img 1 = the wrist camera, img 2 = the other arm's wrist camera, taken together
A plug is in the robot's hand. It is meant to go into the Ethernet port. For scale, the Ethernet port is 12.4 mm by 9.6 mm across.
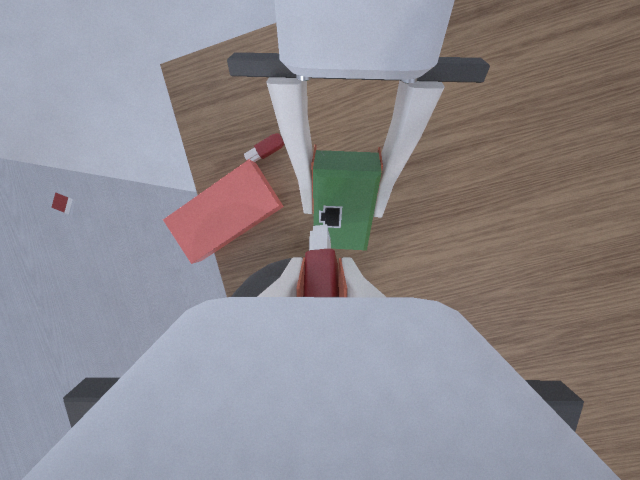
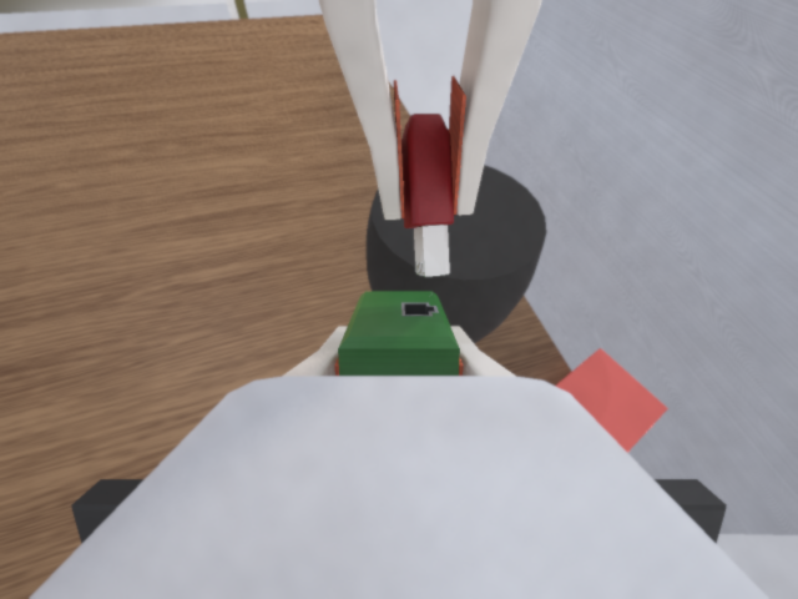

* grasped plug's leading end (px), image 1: (322, 232)
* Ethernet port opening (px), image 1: (332, 217)
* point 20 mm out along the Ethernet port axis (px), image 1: (330, 245)
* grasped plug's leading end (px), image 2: (430, 274)
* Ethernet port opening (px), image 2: (416, 309)
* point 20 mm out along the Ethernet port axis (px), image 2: (417, 247)
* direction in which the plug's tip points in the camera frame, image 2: [0.07, 0.99, 0.16]
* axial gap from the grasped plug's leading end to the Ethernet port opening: 11.3 mm
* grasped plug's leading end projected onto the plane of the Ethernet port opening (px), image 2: (429, 308)
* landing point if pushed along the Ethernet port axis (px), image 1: (323, 217)

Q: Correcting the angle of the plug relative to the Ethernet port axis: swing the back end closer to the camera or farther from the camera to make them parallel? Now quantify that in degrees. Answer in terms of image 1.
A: closer, 7°

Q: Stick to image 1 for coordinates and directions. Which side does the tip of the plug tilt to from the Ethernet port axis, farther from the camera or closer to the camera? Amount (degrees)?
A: closer, 7°

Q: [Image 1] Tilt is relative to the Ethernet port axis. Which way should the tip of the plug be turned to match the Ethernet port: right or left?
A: Right

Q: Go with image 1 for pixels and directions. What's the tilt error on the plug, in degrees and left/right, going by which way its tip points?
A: 4° left

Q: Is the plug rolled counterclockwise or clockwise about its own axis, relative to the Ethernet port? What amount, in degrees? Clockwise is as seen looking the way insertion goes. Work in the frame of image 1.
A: counterclockwise, 11°

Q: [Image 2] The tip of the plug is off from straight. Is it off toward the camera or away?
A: toward

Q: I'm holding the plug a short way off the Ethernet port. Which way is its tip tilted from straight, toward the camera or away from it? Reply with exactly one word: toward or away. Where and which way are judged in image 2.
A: toward

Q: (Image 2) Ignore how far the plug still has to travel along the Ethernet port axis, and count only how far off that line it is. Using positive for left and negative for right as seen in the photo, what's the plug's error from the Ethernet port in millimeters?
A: -4.4 mm

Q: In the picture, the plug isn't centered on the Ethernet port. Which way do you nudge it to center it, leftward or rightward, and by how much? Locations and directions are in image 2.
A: Leftward, 4.4 mm
